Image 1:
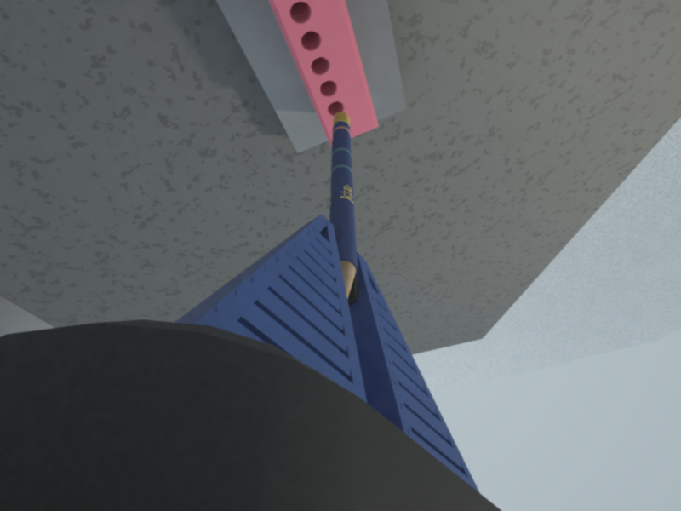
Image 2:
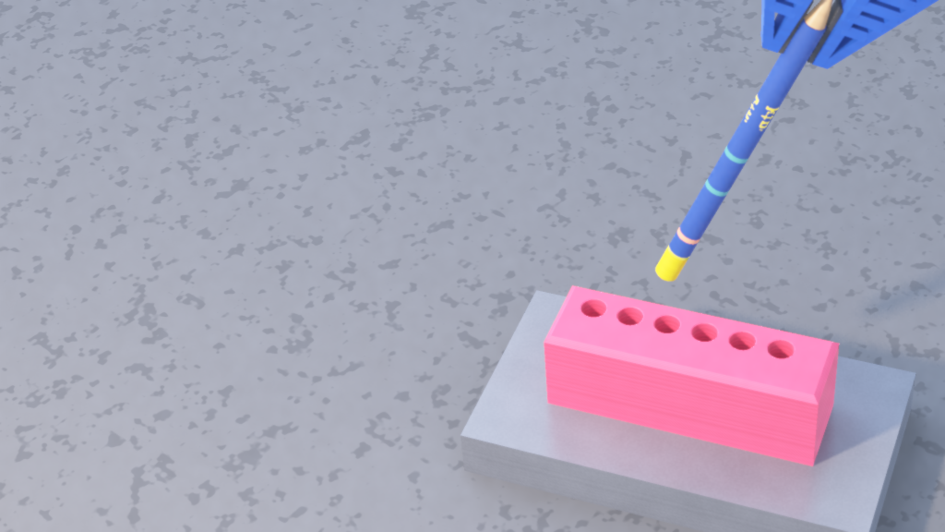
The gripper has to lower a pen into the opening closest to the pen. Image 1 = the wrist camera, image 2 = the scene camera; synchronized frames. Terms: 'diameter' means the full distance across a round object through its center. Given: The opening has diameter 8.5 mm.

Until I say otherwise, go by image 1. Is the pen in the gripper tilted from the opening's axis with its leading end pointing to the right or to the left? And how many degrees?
Right, 7 degrees
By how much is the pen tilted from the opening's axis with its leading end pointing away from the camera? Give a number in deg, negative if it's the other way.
22
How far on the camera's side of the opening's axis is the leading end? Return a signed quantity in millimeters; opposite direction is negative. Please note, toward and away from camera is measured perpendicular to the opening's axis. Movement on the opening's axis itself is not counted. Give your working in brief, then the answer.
Image 1: leading end at (341, 119), opening at (328, 88)
Image 2: leading end at (665, 274), opening at (667, 323)
Let g be the gap along the axis, d the offset away from image 1's camera, and s the offset to the right in image 1
s ≈ 0.6 mm
In image 1 it looks 14.0 mm out along the axis: 0.6 g + 0.8 d = 14.0
In image 2 it looks -0.7 mm across the axis (right is positive): -0.96 d - 0.29 s = -0.7
Solving: g = 22.6 mm, d = 0.5 mm
=> -0.5
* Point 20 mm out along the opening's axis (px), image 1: (338, 115)
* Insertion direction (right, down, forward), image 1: [-0.23, -0.82, 0.53]
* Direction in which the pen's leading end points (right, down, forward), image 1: [0.01, -0.62, 0.79]
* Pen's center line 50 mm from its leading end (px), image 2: (731, 163)
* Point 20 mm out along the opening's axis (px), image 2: (667, 279)
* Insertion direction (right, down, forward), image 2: [0.07, 0.74, 0.67]
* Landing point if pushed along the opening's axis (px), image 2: (664, 324)
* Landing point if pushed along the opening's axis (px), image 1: (329, 89)
